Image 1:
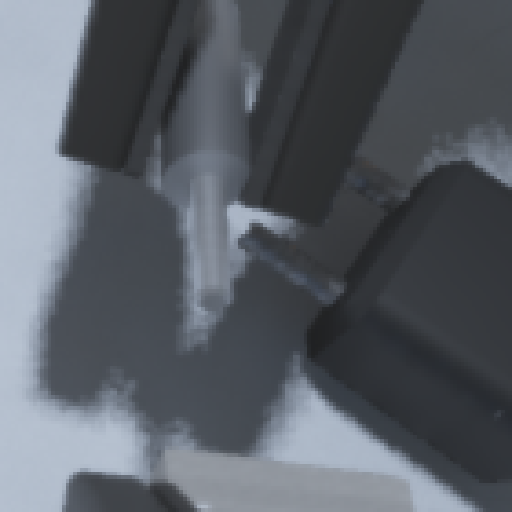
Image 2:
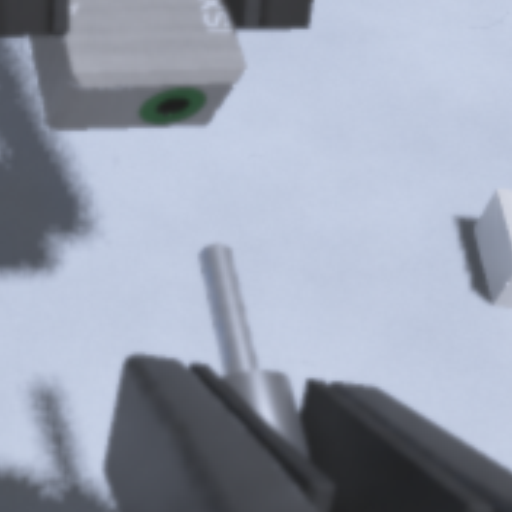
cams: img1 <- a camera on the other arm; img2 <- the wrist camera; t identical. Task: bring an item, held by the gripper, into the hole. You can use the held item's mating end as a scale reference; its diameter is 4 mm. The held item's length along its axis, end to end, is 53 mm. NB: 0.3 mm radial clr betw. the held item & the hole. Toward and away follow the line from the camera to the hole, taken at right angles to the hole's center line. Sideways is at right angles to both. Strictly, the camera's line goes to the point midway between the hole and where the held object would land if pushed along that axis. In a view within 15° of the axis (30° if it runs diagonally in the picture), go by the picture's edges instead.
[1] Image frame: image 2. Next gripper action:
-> Swing the item's rear end 2.2° to the right and 2.9° further from the camera, pivoting on its tip. Move the item 2 mm further from the camera. Then slide it straight in.
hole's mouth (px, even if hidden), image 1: [225, 484]
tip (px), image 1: [213, 302]
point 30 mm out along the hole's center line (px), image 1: [195, 258]
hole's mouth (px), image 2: [172, 106]
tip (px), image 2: [213, 248]
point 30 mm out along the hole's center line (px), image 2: [228, 313]
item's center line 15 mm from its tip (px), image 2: [239, 362]
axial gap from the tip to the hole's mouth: 22 mm
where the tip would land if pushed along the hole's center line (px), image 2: [173, 98]
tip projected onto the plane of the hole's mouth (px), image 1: [237, 475]
